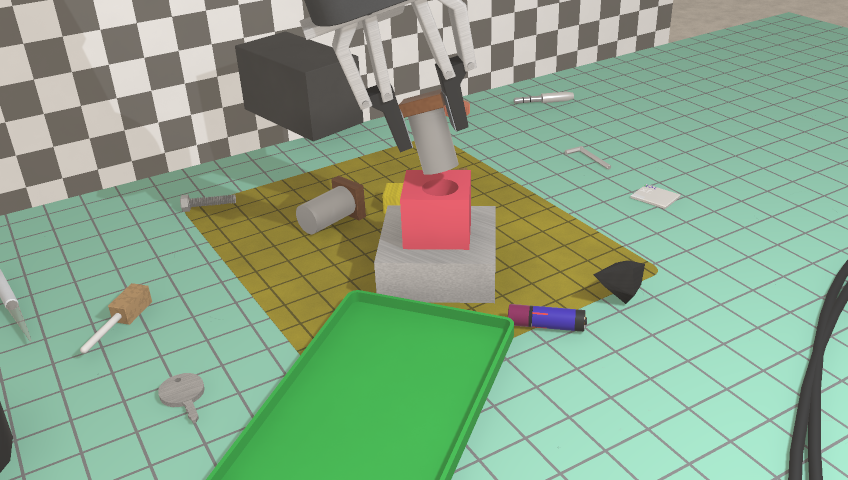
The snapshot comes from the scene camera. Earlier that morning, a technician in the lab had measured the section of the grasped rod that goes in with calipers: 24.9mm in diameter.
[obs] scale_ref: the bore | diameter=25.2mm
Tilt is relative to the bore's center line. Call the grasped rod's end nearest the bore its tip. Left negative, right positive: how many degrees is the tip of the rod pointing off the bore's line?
13°

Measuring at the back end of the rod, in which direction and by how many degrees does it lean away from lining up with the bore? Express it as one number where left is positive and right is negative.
+13°

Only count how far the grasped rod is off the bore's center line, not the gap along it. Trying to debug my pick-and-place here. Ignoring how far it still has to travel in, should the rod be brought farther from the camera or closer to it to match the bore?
Closer

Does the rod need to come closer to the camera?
Yes.

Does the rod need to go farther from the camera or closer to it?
Closer to the camera, by 4 mm.

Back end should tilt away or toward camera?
toward
